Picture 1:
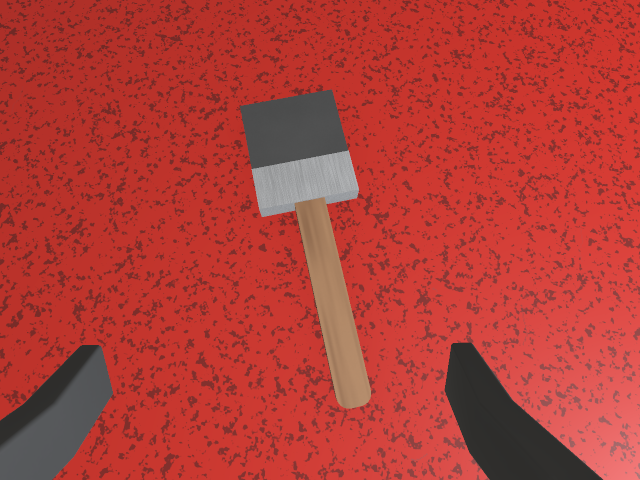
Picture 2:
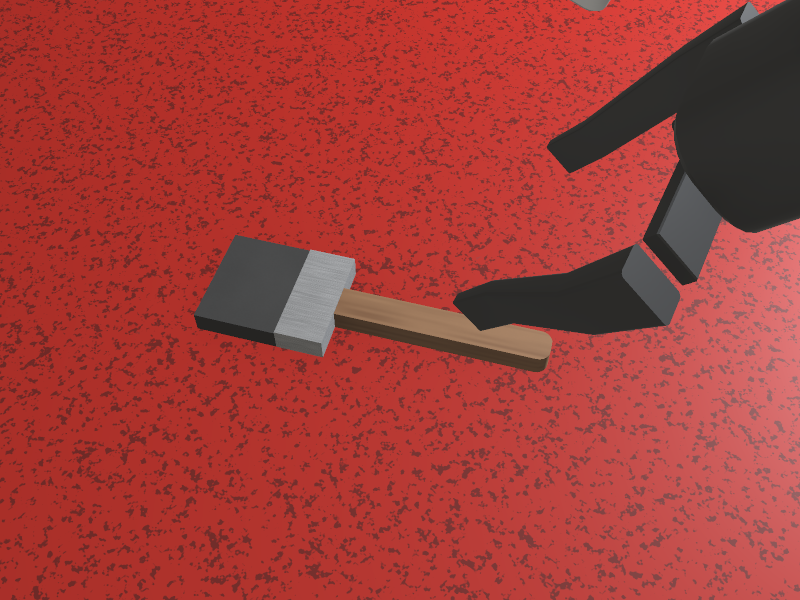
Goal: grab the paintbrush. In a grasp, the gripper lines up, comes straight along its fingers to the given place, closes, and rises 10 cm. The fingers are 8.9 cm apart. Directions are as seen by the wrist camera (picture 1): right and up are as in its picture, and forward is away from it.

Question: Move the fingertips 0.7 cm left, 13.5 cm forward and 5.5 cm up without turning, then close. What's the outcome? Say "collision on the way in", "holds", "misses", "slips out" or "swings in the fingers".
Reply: holds

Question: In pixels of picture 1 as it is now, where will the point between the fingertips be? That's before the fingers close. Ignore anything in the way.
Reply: (288, 203)

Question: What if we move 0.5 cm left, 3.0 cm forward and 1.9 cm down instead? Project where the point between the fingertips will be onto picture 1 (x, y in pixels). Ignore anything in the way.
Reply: (271, 398)

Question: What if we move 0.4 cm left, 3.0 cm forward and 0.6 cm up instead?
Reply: (273, 324)

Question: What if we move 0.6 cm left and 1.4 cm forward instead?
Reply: (263, 354)

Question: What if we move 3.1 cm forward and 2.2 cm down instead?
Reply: (287, 407)
